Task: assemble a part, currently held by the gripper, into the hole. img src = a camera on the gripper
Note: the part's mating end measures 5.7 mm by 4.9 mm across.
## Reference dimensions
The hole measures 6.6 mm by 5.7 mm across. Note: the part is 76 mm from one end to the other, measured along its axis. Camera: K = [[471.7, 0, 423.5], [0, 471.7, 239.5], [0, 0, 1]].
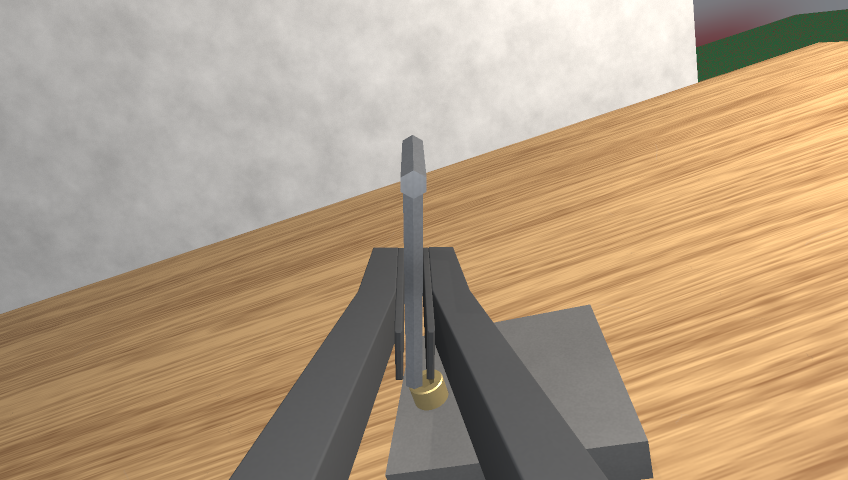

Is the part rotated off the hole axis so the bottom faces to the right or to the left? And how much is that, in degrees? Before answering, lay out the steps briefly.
Bottom at (414, 383)
50 mm back along its center line: (413, 235)
If it were straight, that would be at (359, 239)
The difference has a component of 50.7 px to the right
At about 3.82 px/mm, that's 50.7 / 3.82 = 13.3 mm
Its upper end leans asin(13.3 / 50) = 15° that way, so its bottom points to the left
=> 15° left
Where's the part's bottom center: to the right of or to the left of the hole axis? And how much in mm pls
3.5 mm left
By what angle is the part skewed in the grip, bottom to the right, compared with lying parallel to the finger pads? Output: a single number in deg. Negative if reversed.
0
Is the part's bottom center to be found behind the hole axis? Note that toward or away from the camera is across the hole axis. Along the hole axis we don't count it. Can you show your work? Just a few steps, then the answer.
Bottom at (414, 383), hole at (425, 380)
Gap along the axis ≈ 2.4 mm
Pushed straight in, it lands at (416, 389)
Its miss has a component of 4.9 px toward the viewer
Scale that way ≈ 2.08 px/mm
Offset = 4.9 / 2.08 = 2.4 mm
=> no
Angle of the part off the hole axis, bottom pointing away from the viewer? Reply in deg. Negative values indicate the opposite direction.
7
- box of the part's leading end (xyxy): [406, 377, 422, 389]
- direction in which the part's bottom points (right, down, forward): [0.00, 0.90, 0.44]
